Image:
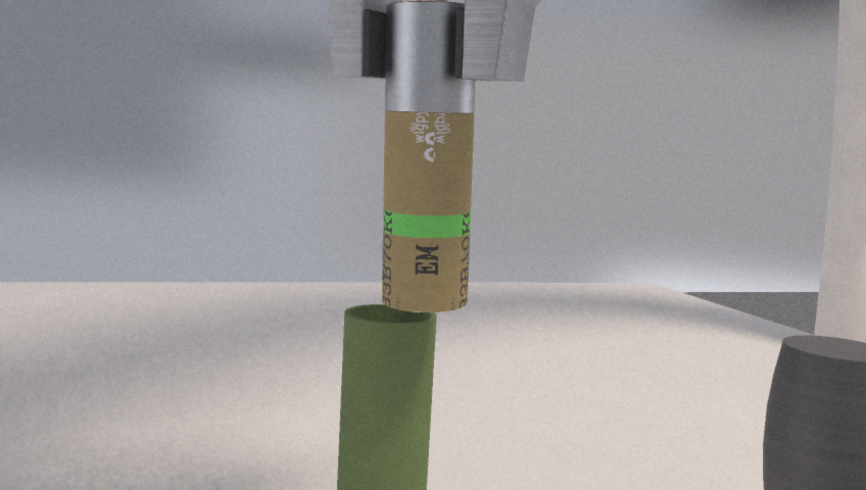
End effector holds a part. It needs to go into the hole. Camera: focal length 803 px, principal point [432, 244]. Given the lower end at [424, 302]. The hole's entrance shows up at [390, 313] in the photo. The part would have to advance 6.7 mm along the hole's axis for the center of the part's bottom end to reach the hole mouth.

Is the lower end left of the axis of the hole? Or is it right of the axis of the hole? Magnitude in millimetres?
Right, 8.4 mm

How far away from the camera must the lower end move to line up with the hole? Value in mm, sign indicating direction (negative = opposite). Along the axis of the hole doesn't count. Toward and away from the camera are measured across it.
16.1

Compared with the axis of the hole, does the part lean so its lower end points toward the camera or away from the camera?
Away

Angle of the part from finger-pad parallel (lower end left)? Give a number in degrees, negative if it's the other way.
0

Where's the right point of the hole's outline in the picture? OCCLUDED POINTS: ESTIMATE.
[431, 315]

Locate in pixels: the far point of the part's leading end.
[424, 291]

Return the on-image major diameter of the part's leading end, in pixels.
85 px

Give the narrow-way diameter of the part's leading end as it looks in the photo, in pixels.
21 px

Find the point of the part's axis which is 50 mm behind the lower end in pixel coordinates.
[430, 94]

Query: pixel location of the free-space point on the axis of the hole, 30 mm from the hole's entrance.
[396, 200]

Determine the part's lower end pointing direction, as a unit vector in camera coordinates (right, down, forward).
[-0.03, 0.98, 0.18]

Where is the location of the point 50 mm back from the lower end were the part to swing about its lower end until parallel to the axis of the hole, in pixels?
[436, 95]

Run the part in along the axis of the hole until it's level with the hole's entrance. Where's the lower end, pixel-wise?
[423, 328]

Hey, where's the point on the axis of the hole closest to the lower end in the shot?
[392, 288]
